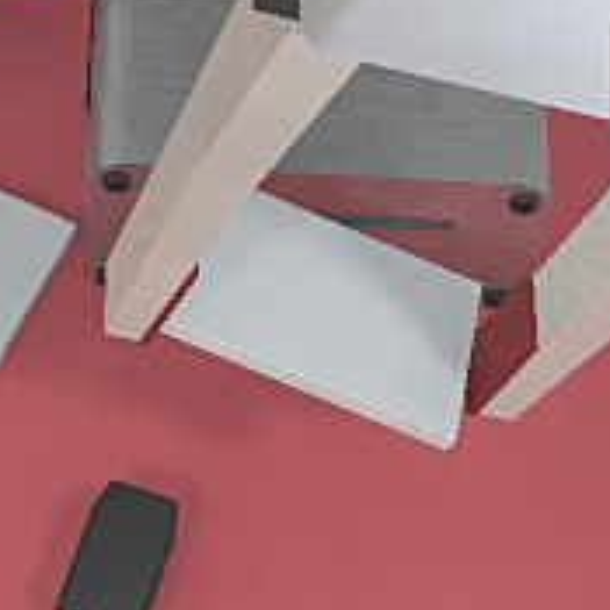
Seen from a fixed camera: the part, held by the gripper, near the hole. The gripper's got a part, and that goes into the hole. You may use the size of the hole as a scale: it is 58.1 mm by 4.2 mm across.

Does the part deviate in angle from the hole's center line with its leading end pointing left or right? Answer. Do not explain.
right
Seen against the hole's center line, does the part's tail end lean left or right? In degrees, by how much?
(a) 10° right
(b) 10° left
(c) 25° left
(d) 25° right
b
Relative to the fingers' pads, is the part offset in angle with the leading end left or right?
right
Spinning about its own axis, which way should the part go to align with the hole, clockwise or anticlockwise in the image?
It should go anticlockwise.
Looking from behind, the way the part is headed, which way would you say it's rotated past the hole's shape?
Clockwise.
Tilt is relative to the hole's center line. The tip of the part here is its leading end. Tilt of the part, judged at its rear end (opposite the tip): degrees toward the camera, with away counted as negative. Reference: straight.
10°
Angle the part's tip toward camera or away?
toward
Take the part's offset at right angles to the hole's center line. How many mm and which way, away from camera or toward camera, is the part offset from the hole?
11 mm toward the camera.
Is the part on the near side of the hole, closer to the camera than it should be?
Yes
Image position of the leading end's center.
x=336, y=230
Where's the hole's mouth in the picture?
x=303, y=217
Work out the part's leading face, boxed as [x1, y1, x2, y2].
[191, 164, 482, 294]
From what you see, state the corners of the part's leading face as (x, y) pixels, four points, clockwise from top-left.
x=198, y=164, x=482, y=283, x=473, y=294, x=191, y=176
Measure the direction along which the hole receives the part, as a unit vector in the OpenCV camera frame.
[0.07, -0.80, 0.59]
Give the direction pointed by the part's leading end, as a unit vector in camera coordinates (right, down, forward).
[0.25, -0.68, 0.69]
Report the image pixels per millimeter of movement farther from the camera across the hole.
2.8
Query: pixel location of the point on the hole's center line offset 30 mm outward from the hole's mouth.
x=303, y=353
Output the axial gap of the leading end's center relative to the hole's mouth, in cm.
1.0 cm
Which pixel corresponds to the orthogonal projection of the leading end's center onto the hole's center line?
x=303, y=262
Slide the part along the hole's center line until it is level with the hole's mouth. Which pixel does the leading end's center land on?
x=336, y=184
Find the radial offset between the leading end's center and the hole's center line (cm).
1.3 cm
